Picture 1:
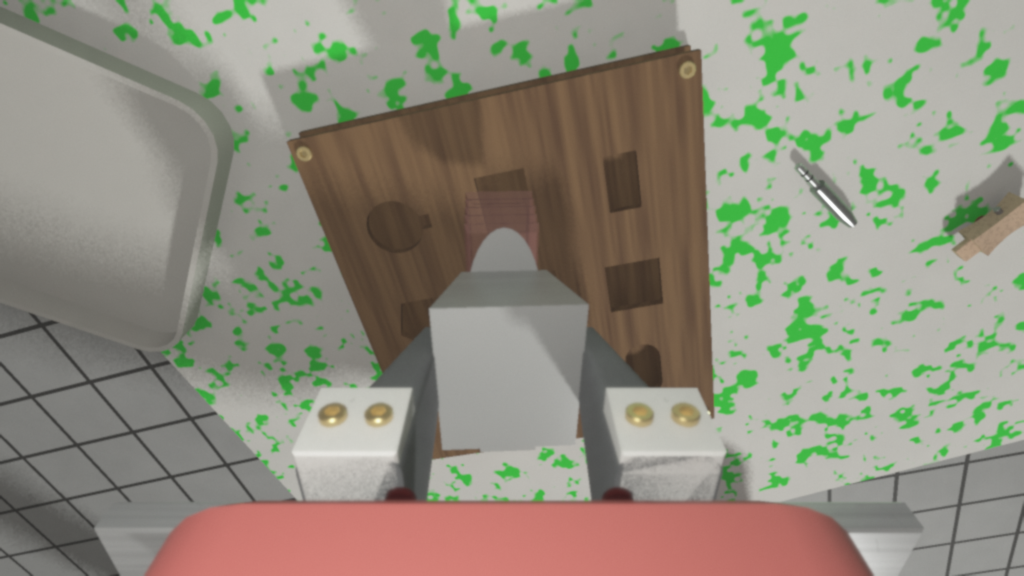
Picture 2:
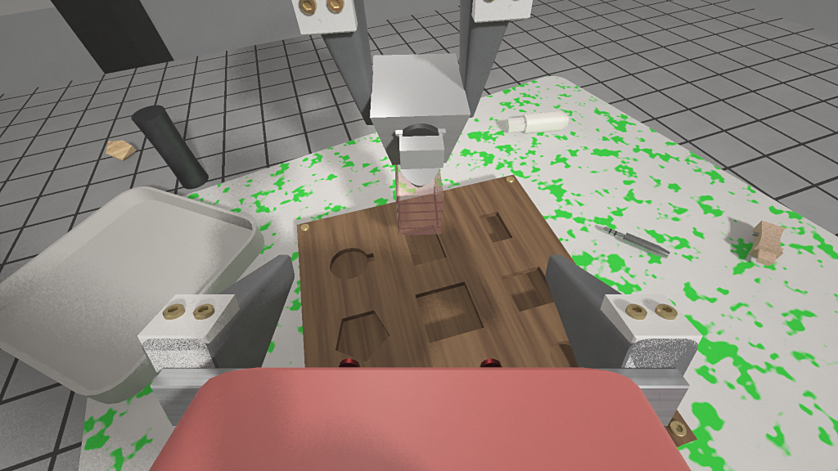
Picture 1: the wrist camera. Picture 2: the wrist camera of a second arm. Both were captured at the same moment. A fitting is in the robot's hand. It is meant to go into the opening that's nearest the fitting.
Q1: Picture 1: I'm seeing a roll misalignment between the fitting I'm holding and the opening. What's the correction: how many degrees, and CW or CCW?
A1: 12° CCW
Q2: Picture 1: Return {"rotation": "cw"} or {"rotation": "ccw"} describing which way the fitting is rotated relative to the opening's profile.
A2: {"rotation": "cw"}
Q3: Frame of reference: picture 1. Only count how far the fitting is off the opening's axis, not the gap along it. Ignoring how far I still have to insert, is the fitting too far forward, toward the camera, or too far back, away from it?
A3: It's too far back.
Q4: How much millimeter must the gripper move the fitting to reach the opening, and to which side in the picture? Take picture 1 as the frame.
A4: 2 mm to the right
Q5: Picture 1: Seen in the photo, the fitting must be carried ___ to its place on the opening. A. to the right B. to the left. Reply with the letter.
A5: A
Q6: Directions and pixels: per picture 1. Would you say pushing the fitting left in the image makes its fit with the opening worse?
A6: Yes
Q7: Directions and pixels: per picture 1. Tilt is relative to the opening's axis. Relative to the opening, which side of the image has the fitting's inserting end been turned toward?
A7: Left
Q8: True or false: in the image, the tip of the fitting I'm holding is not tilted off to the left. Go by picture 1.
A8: False
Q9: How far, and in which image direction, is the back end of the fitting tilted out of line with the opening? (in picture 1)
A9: 4° to the right
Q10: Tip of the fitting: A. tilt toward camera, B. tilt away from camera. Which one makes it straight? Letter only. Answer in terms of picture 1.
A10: B
